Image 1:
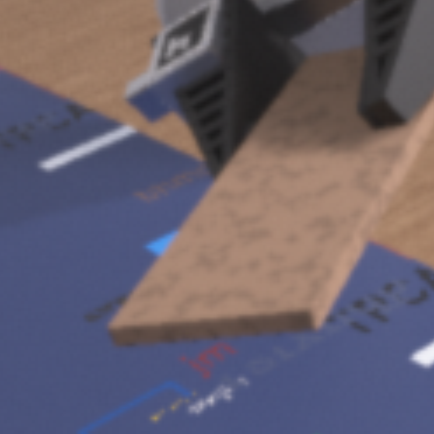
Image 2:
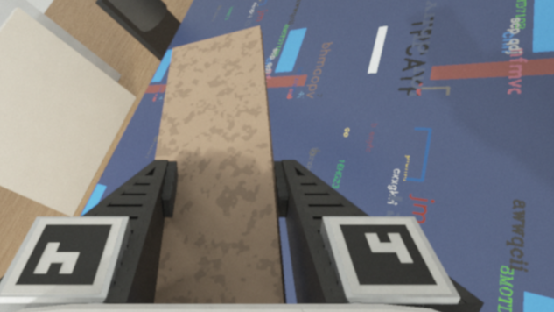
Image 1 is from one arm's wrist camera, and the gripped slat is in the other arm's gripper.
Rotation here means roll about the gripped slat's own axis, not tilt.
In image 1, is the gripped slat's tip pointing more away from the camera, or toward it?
Toward

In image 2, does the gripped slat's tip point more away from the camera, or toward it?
Away

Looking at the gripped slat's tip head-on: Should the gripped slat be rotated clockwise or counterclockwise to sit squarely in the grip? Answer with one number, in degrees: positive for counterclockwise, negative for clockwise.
18

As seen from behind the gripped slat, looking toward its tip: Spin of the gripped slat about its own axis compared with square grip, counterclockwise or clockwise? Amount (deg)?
Counterclockwise, 18 deg
